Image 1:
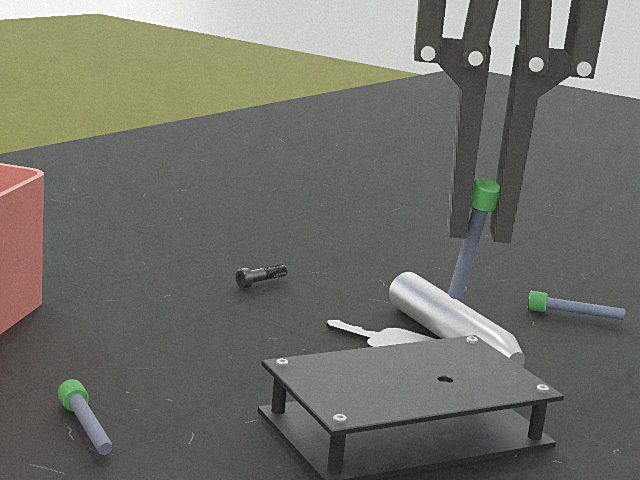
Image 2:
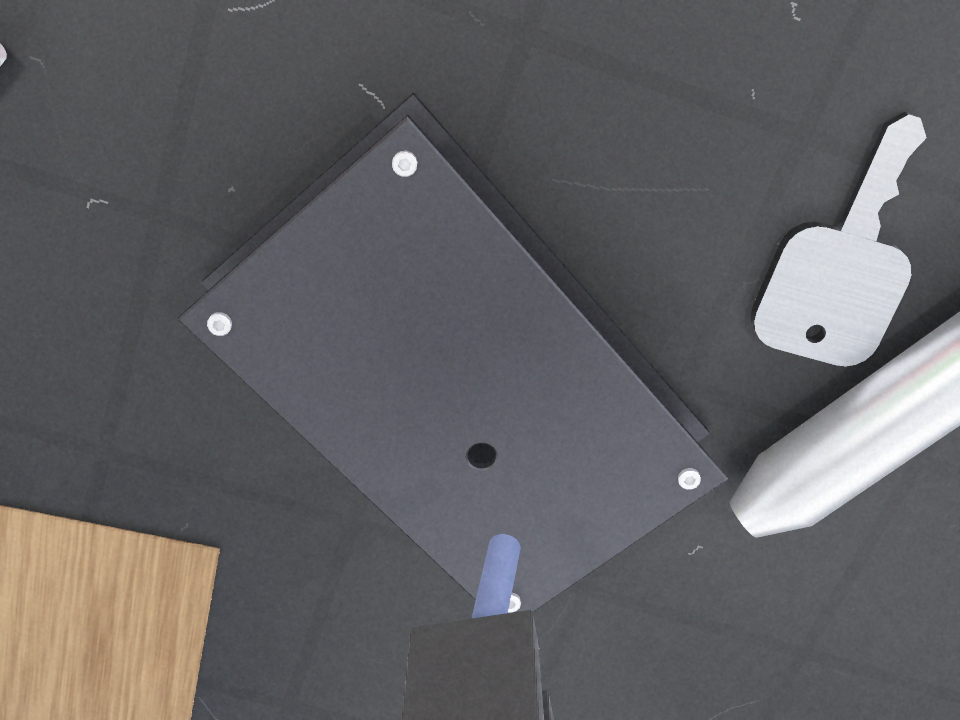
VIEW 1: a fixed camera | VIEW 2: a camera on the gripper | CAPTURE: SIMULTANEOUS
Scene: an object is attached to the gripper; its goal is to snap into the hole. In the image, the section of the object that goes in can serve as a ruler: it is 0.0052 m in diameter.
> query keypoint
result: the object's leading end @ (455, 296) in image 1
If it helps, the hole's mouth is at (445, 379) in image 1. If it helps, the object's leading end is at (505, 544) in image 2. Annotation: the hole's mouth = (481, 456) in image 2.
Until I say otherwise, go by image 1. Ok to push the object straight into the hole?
No. Tilt the object's back end 7° left and 11° farther from the camera, pivoting on its tip. Shift the object 1 mm right and 4 mm closer to the camera. Then guide it straight in.

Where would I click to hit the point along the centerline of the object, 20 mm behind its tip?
(469, 247)

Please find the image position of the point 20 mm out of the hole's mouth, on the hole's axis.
(452, 327)

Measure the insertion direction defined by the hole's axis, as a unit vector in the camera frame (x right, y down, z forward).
[-0.09, 0.95, 0.30]

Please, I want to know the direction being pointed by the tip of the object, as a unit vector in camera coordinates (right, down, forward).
[-0.19, 0.85, 0.48]

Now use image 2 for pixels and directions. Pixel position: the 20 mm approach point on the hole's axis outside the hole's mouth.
(482, 514)

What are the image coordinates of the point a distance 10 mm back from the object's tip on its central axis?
(495, 587)

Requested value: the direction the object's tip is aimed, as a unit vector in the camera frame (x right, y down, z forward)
[0.17, -0.54, 0.82]

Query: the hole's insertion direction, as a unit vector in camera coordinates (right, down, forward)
[0.00, -0.42, 0.91]

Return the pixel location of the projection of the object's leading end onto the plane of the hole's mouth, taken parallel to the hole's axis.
(501, 452)

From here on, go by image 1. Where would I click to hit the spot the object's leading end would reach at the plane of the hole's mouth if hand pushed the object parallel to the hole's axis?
(444, 374)

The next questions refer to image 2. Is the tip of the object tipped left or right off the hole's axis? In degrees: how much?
10° right

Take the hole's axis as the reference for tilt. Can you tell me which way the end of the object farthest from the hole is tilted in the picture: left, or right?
Left
